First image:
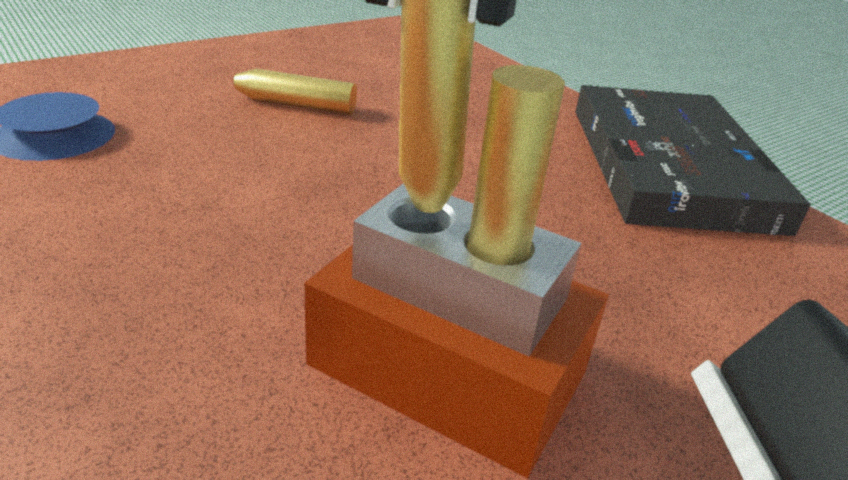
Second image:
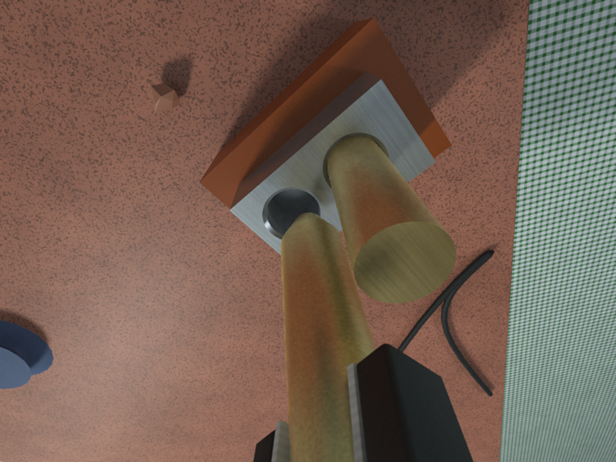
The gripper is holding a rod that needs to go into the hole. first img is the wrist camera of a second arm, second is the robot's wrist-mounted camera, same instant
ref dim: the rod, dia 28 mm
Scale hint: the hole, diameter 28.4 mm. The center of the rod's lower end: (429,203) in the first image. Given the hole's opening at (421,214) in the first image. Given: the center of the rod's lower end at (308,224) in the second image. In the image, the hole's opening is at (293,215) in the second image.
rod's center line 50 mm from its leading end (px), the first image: (434,103)
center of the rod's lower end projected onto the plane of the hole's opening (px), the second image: (307,214)
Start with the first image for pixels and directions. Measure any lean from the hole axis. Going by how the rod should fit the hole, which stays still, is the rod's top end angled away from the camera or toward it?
The top end is angled 4 degrees toward the camera.
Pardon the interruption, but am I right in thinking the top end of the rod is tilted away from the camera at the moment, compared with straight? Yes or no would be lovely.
No
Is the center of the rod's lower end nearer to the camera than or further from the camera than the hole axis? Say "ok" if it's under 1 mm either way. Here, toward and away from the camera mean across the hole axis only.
nearer
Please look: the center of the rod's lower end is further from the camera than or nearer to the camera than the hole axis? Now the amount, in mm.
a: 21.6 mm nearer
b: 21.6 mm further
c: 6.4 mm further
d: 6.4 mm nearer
d
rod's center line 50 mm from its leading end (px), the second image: (321,301)
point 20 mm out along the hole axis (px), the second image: (293,236)
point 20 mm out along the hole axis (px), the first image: (425,177)
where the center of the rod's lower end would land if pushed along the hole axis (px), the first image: (427,222)
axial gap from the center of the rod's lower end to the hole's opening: 10.4 mm
